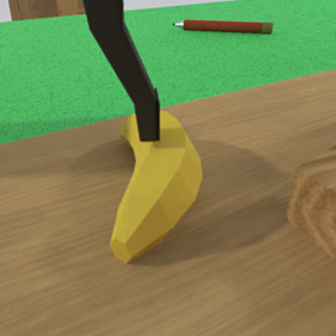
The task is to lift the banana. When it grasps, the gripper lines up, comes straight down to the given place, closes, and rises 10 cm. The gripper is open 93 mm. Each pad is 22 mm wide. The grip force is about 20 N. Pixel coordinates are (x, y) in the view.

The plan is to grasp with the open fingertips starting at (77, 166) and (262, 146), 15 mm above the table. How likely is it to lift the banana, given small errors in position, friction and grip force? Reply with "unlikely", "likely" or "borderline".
borderline
